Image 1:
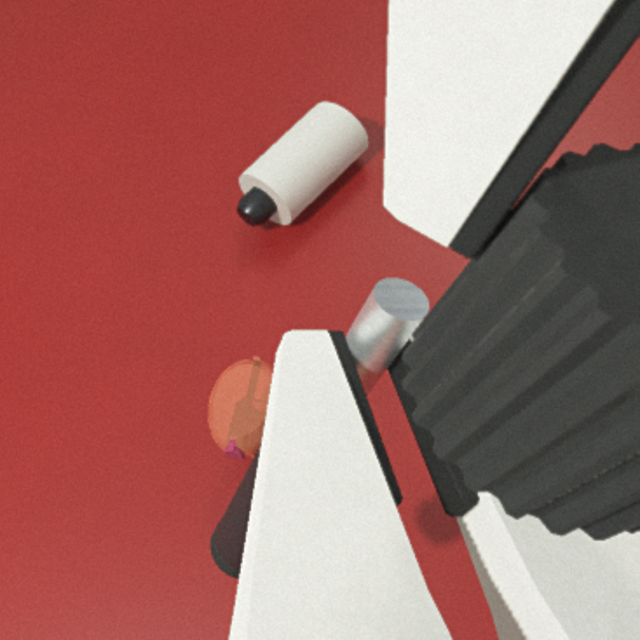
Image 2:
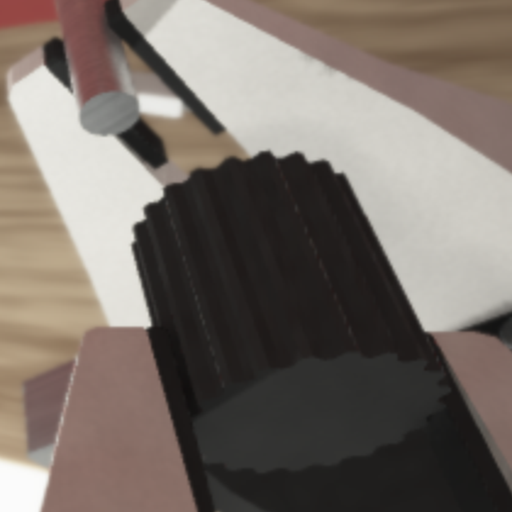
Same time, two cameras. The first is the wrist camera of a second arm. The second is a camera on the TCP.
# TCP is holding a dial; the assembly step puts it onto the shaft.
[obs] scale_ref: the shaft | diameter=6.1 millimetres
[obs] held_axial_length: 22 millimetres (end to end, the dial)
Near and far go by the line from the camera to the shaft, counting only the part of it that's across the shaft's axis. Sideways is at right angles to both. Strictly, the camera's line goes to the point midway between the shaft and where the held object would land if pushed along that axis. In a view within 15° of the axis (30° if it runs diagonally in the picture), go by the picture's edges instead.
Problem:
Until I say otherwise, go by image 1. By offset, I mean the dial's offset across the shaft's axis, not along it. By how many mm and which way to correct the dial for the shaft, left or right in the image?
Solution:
15 mm left
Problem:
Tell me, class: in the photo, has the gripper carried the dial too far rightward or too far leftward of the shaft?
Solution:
It has carried it too far rightward.
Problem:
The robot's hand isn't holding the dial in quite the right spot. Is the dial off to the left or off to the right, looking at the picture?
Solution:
It's off to the right.
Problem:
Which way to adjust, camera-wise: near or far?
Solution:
Far.
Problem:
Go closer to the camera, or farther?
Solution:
Farther.
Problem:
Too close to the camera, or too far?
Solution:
Too close.
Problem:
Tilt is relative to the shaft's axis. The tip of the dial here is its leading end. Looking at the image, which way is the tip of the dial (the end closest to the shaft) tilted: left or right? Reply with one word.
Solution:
left
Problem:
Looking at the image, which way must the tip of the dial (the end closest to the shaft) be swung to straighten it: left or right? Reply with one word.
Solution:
right
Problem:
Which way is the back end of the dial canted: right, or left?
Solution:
It's canted right.
